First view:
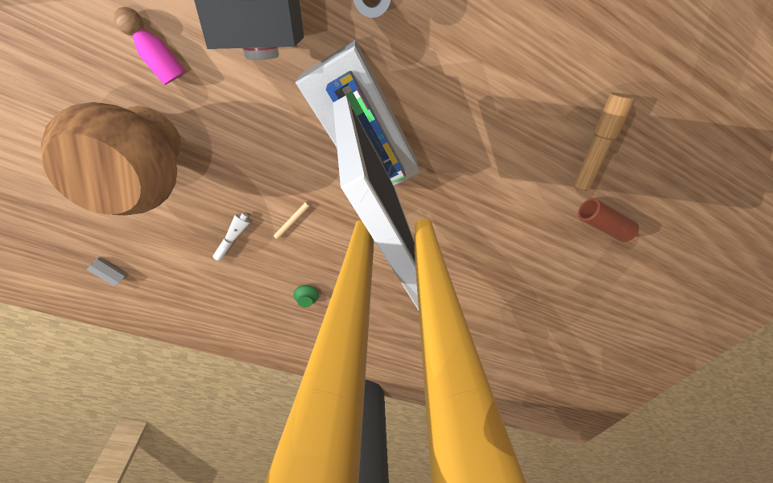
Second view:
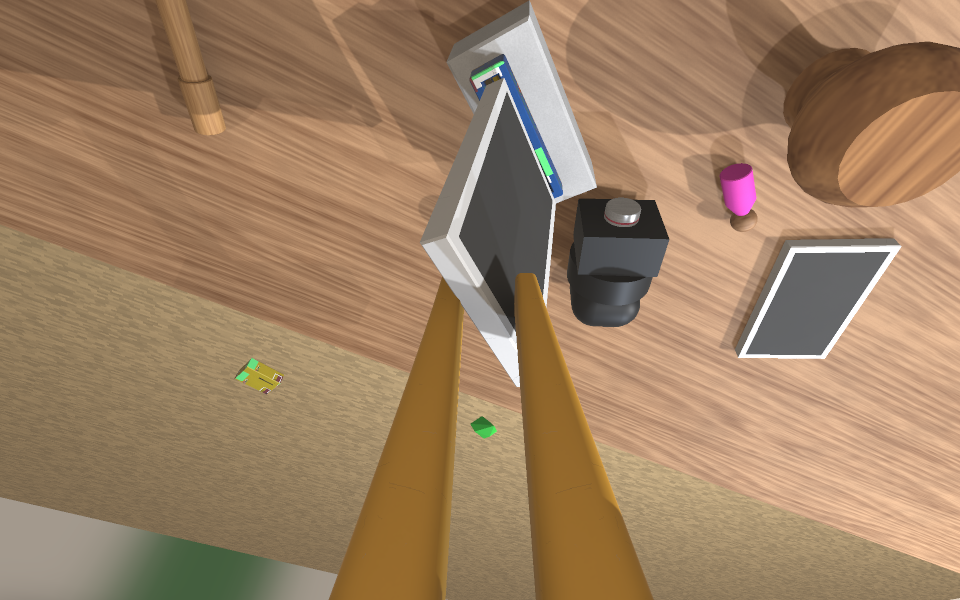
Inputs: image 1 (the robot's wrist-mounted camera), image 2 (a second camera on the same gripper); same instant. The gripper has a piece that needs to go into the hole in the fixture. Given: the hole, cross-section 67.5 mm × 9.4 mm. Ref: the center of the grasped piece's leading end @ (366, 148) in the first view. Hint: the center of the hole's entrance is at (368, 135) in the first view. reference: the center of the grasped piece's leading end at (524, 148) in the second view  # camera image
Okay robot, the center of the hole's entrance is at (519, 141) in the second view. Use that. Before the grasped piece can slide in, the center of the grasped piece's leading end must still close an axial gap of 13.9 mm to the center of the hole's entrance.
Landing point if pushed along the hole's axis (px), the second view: (524, 135)

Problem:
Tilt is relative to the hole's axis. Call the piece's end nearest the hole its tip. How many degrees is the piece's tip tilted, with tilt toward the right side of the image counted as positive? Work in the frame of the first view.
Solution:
-5°

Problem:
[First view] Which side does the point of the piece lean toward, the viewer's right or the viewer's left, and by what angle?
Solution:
The viewer's left, 5°
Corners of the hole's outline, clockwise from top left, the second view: (480, 83), (498, 73), (553, 191), (537, 198)
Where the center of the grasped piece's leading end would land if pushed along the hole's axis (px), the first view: (365, 140)
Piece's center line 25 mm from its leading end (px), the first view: (370, 163)

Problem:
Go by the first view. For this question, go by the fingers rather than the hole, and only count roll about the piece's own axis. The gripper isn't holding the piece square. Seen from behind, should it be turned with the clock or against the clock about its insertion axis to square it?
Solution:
It should be turned with the clock.

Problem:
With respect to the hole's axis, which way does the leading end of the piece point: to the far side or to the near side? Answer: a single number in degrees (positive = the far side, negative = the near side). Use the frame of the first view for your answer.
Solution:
1

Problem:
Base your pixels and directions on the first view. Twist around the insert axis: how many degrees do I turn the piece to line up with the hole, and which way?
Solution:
2°, counterclockwise

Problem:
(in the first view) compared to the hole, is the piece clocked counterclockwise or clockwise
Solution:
clockwise
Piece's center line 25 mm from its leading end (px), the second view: (518, 174)
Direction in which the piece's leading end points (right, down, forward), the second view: [0.17, -0.70, 0.70]
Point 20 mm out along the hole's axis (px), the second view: (519, 160)

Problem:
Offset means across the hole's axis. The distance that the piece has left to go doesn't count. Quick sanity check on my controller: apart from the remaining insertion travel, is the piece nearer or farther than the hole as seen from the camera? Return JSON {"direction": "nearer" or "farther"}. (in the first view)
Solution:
{"direction": "farther"}

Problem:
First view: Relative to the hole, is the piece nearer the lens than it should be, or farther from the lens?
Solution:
Farther
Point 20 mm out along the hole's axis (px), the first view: (369, 146)

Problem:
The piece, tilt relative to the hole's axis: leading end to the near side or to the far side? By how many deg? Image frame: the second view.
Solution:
1° to the near side
